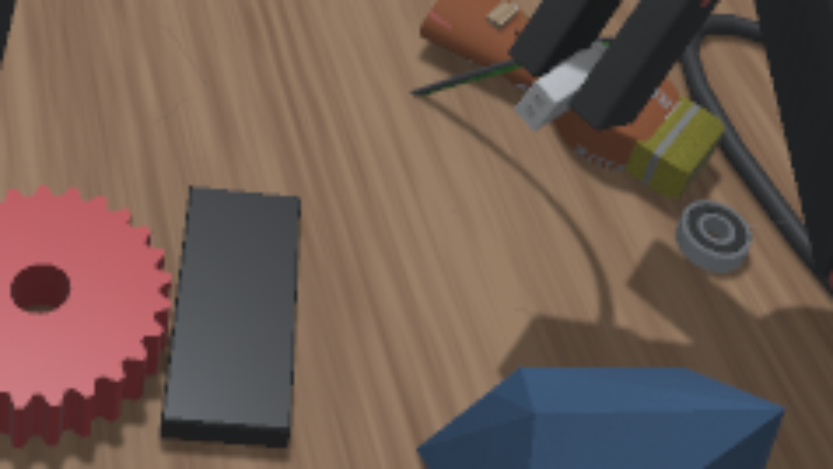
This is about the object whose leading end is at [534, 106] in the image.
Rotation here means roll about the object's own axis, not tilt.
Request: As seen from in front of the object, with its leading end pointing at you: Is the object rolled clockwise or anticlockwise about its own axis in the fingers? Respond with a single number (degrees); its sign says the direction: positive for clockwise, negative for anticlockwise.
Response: 10
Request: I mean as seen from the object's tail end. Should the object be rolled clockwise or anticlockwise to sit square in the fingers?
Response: clockwise
